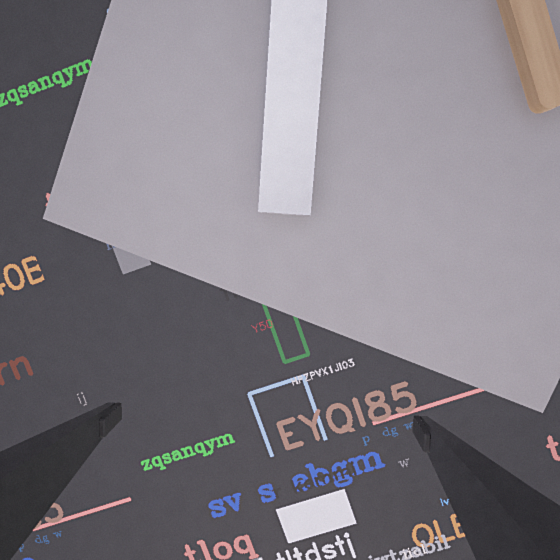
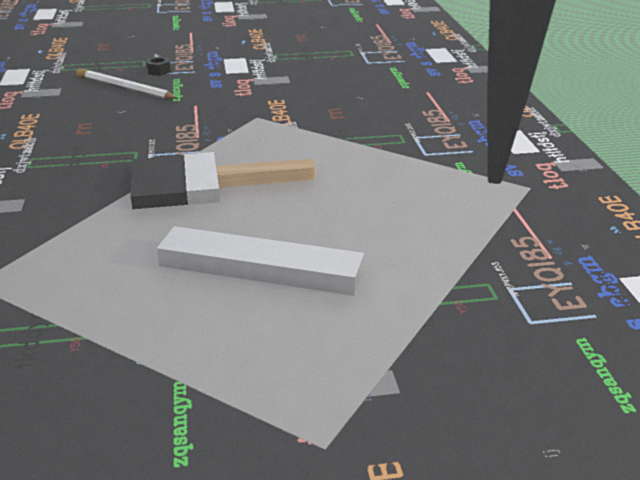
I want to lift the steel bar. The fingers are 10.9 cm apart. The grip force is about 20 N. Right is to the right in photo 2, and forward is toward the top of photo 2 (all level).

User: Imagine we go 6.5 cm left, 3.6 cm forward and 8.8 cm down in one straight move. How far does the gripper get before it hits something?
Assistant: All the way
